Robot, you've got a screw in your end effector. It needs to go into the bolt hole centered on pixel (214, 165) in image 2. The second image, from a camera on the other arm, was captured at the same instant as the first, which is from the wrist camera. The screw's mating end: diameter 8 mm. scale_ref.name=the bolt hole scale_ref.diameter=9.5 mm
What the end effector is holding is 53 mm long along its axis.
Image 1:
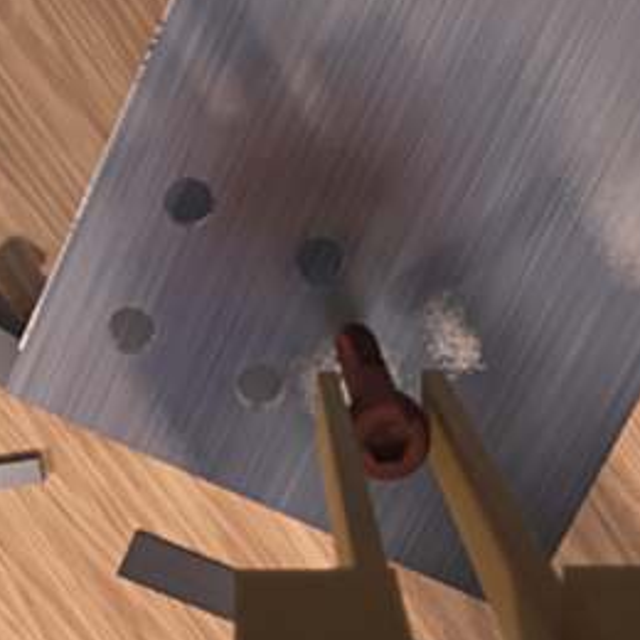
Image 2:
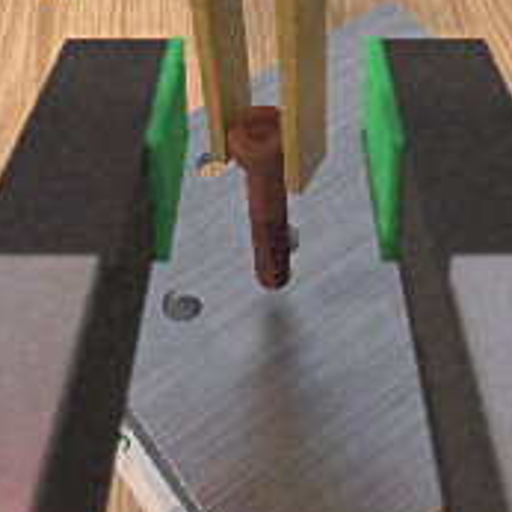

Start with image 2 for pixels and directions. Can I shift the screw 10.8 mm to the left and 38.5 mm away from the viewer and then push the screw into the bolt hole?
Yes. It's already straight, so go ahead.

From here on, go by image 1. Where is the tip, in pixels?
(355, 342)

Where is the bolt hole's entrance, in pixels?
(188, 202)

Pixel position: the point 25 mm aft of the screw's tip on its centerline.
(368, 382)

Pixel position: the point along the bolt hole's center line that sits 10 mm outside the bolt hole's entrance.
(186, 210)

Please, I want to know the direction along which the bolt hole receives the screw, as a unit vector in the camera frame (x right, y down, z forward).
[0.01, -0.19, 0.98]

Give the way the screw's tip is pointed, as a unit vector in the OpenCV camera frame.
[0.01, -0.19, 0.98]

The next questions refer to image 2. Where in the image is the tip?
(273, 275)

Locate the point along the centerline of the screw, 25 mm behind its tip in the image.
(268, 213)

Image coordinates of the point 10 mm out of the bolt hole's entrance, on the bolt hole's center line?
(210, 141)

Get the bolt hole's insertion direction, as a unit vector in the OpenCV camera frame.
[0.04, 0.63, 0.78]

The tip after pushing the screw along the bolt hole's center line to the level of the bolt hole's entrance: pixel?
(275, 294)

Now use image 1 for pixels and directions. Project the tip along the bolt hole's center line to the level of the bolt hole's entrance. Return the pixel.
(351, 330)

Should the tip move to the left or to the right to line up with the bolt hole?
Left
